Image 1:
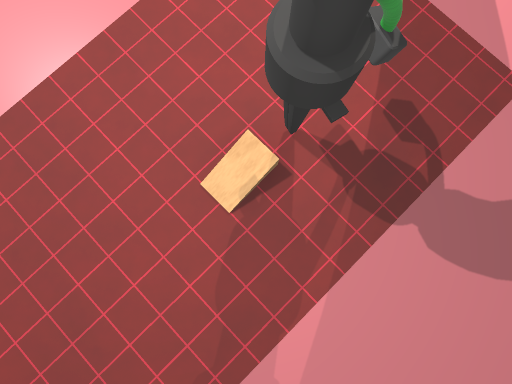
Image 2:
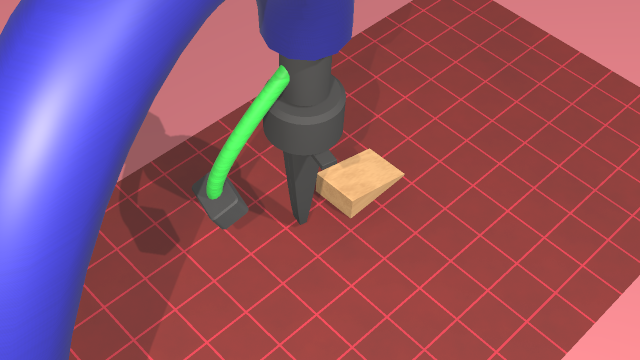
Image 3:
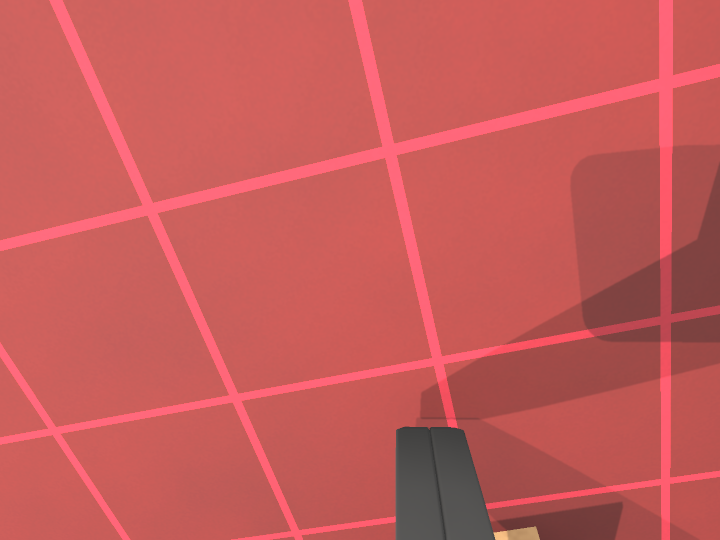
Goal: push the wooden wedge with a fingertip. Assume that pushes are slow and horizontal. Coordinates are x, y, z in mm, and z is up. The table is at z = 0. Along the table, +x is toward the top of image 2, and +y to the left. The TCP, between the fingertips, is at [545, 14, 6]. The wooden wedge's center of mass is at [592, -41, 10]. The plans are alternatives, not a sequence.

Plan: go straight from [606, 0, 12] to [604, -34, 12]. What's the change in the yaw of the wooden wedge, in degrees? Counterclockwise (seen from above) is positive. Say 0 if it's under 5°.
-14

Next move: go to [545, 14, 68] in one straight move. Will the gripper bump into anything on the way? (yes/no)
no

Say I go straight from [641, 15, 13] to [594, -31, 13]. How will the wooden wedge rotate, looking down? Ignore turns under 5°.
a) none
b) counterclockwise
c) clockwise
b

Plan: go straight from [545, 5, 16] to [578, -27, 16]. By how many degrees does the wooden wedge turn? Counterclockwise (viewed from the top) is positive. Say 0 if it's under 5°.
0

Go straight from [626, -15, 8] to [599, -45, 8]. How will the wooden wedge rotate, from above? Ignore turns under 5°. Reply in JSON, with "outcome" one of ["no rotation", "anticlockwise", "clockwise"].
{"outcome": "clockwise"}

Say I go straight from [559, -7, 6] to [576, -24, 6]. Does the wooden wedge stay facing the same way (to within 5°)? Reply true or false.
true
